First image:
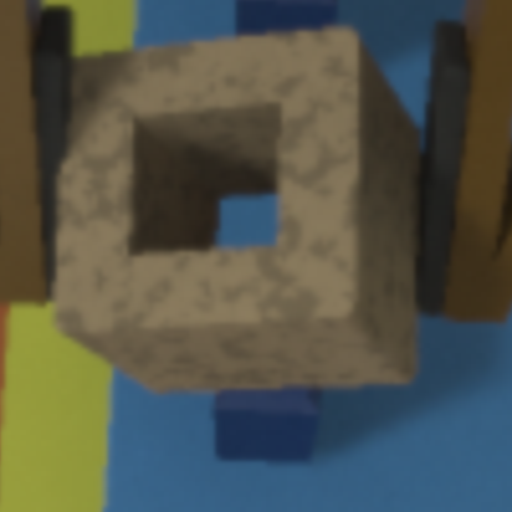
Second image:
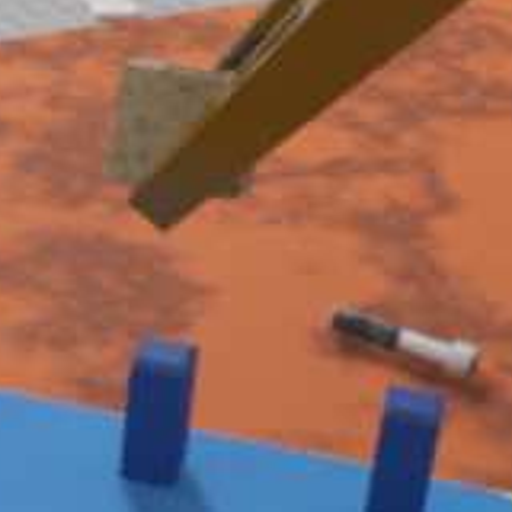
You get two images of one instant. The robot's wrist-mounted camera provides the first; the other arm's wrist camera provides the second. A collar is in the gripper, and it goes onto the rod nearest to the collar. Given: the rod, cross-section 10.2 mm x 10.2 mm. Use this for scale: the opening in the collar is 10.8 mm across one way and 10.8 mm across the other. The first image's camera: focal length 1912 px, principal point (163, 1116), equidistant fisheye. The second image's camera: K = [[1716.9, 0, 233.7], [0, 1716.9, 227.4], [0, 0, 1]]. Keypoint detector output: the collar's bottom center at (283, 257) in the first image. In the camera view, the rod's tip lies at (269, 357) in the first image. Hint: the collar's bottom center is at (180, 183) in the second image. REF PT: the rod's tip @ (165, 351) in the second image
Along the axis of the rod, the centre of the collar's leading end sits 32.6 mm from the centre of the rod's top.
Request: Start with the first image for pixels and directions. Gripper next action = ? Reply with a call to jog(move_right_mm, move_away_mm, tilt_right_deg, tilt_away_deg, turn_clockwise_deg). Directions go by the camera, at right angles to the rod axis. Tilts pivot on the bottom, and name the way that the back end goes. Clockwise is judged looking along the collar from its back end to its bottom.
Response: jog(-0.4, 0.5, 18, 2, 1)
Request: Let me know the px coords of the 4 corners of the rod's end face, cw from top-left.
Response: (231, 317), (311, 322), (308, 397), (227, 393)
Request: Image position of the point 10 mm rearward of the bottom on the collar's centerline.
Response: (243, 217)
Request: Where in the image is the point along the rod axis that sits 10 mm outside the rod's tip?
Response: (272, 328)
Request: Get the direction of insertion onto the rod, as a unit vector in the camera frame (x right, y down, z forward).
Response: [0.03, -0.13, 0.99]
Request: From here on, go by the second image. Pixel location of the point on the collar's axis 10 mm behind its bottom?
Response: (189, 123)
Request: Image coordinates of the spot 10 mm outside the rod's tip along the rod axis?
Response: (171, 301)
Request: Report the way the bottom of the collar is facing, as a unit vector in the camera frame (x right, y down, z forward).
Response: [-0.15, 0.98, 0.14]
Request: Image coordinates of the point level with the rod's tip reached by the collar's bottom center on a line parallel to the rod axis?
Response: (162, 351)
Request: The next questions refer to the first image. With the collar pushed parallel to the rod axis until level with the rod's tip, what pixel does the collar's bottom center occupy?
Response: (273, 363)
